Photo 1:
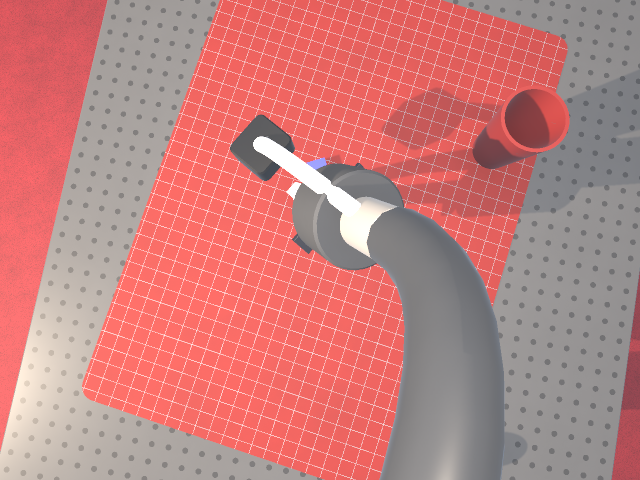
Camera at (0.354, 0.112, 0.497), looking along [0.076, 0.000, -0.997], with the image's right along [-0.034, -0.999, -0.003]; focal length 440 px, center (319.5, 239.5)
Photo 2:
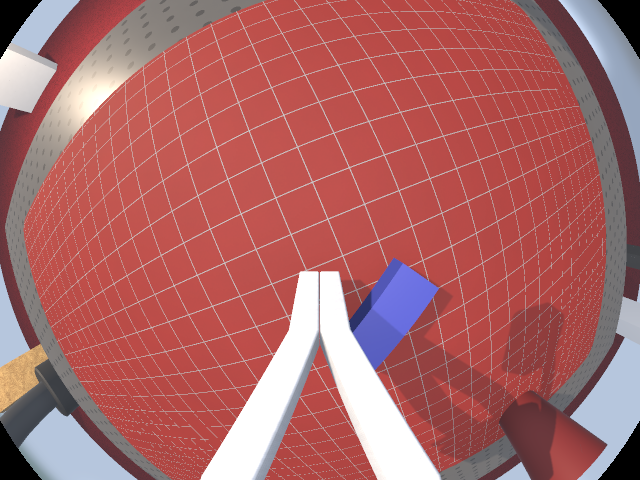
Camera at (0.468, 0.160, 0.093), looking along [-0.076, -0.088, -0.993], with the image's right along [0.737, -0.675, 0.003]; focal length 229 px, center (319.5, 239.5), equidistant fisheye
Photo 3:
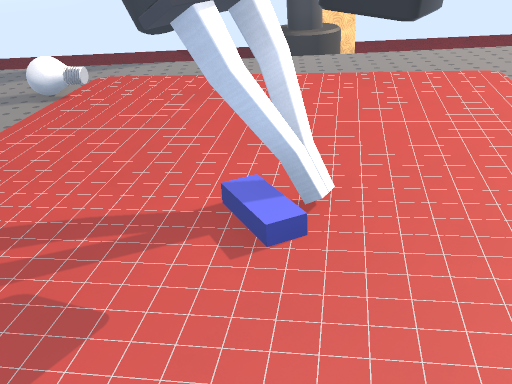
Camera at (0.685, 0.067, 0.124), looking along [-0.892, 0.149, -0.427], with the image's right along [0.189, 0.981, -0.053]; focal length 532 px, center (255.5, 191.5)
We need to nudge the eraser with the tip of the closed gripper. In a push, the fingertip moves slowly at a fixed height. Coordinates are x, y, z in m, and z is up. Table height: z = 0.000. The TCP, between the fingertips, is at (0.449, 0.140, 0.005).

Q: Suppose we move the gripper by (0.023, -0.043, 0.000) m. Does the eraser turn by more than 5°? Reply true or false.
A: true
